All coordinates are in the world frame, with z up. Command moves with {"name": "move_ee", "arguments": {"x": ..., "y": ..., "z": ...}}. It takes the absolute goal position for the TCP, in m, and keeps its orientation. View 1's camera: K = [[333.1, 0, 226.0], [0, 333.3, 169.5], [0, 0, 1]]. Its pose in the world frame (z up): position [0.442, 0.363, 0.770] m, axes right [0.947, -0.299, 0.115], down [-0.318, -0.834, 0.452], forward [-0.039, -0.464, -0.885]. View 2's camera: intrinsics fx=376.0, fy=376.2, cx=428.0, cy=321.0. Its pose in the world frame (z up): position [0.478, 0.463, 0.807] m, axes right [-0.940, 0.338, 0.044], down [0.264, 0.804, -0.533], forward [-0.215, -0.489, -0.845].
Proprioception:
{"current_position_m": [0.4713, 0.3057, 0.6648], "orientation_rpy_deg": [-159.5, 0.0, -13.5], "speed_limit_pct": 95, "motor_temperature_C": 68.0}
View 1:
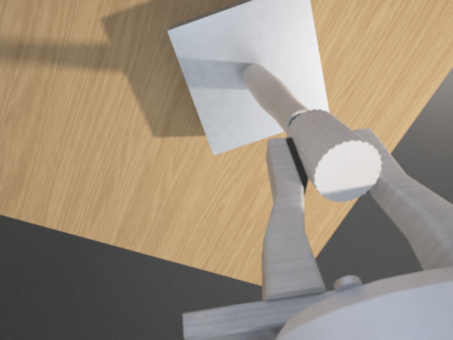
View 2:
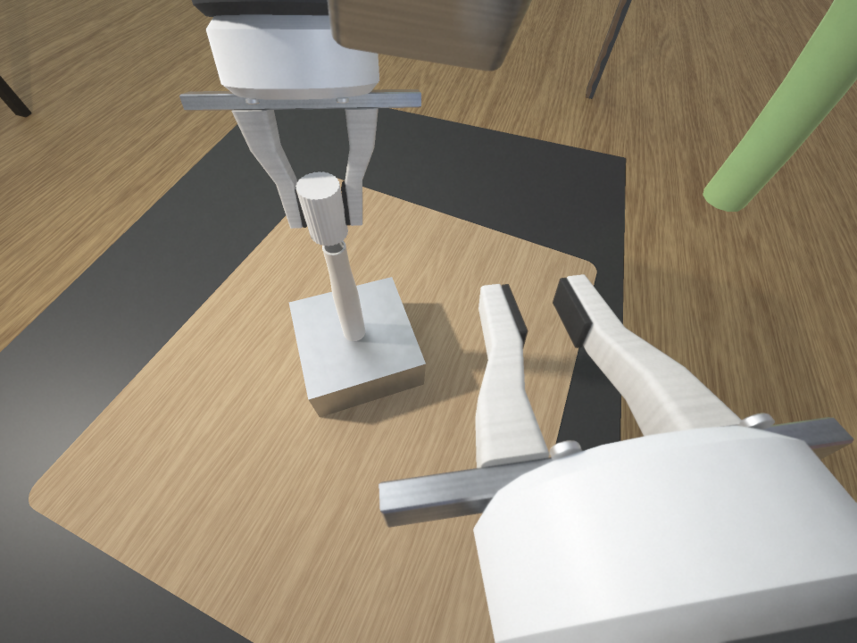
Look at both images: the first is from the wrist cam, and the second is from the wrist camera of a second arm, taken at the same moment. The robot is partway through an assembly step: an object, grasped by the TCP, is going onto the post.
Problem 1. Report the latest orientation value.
[-159.5, 0.0, -13.5]

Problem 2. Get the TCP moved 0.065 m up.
{"name": "move_ee", "arguments": {"x": 0.4713, "y": 0.3057, "z": 0.7298}}
